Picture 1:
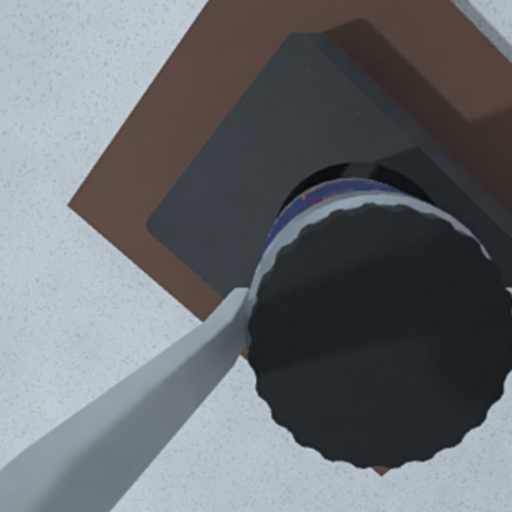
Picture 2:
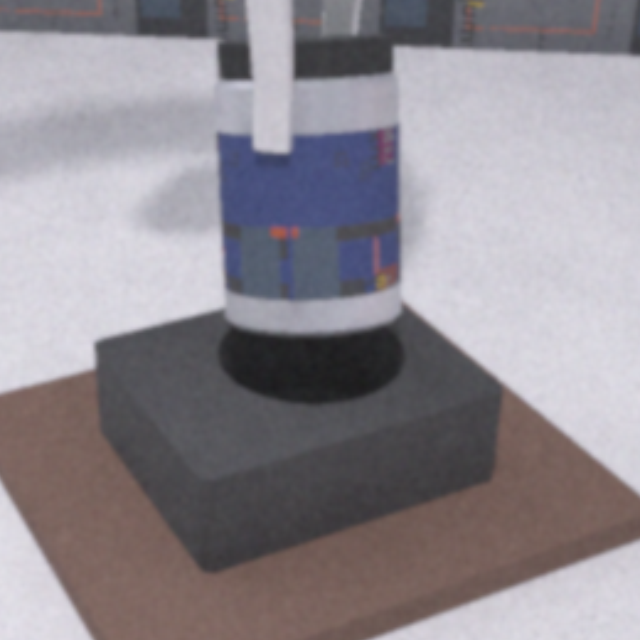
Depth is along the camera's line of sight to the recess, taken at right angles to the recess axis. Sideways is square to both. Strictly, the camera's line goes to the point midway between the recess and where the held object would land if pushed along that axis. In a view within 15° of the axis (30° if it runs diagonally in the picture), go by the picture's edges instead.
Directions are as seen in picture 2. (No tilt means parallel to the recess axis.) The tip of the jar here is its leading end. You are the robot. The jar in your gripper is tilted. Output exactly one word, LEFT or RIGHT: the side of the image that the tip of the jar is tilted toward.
RIGHT
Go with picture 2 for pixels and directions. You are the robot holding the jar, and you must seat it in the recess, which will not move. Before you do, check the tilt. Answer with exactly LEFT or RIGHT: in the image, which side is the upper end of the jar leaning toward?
LEFT
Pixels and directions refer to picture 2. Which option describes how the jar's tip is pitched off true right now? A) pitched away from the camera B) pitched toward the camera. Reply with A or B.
B
